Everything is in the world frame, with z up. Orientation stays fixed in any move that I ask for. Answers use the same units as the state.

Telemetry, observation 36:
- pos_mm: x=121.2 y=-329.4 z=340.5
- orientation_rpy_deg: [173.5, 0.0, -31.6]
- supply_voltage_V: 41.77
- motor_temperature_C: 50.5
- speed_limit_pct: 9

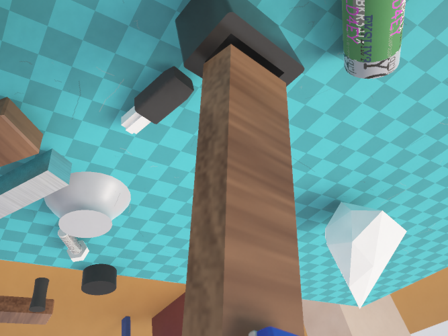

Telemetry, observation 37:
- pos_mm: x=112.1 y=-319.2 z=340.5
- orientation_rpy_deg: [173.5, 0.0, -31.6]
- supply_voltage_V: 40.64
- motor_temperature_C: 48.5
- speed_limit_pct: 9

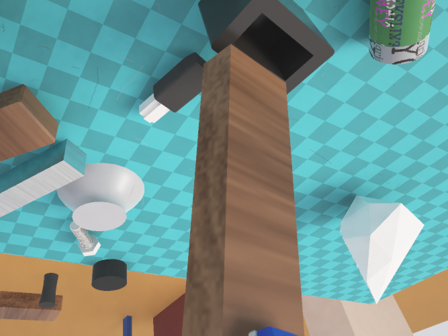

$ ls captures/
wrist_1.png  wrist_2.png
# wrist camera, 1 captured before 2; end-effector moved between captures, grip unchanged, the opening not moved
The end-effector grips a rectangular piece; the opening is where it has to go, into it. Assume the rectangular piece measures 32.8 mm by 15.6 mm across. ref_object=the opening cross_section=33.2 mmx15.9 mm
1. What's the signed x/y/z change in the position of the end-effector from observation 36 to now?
x=-9.1 y=10.2 z=0.0

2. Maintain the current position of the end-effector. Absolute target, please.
x=112.1 y=-319.2 z=340.5

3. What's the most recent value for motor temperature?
48.5 C
